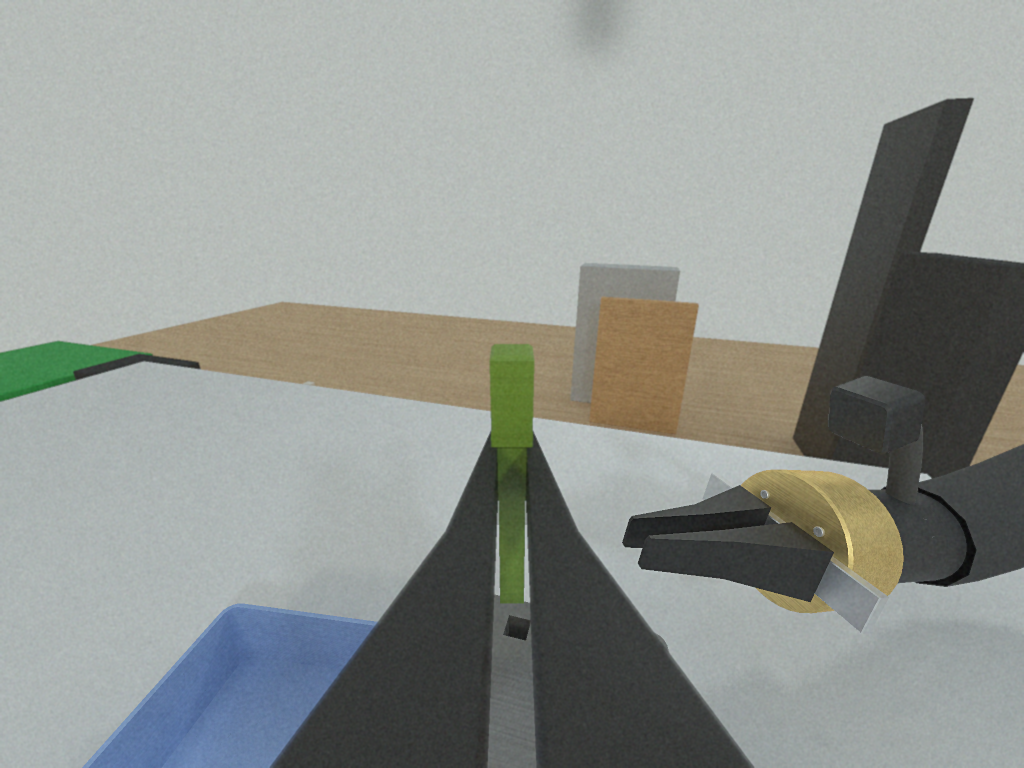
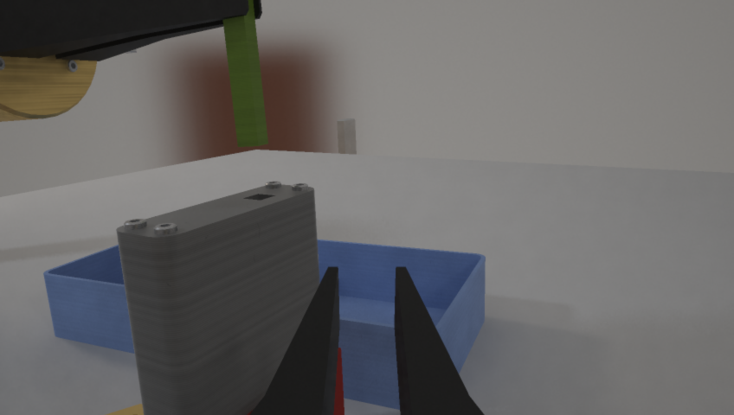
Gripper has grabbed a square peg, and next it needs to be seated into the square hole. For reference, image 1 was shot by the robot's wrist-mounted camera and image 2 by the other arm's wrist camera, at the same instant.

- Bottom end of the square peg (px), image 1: [511, 593]
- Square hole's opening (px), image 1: [517, 627]
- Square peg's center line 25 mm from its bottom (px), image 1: [511, 535]
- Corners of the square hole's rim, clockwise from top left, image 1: [509, 615], [531, 620], [526, 640], [502, 634]
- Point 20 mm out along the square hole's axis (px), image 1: [518, 584]
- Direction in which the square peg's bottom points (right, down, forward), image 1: [0.00, 0.92, 0.40]
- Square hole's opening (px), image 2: [259, 196]
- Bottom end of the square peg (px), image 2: [253, 145]
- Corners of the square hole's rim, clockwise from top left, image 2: [242, 198], [258, 193], [275, 195], [260, 200]
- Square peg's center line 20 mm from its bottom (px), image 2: [246, 87]
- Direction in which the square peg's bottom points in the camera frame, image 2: [0.07, 0.98, 0.20]
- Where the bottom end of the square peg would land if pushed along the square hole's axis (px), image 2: [257, 195]
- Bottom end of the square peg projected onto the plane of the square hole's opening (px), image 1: [511, 631]
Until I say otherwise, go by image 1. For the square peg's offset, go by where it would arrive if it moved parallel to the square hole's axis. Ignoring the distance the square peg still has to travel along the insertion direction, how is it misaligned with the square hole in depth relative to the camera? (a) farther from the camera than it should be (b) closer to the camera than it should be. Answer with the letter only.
b
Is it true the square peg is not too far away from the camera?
Yes
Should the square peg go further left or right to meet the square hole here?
right
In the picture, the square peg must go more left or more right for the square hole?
More right
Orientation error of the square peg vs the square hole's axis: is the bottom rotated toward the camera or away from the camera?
Away
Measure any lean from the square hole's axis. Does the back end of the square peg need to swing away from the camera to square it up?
Yes
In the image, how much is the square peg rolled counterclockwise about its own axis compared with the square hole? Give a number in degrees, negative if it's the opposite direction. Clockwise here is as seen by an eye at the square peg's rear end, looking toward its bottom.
14.8
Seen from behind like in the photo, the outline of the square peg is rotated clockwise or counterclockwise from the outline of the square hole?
counterclockwise
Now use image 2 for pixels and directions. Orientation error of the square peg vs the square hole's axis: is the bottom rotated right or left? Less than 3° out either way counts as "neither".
neither
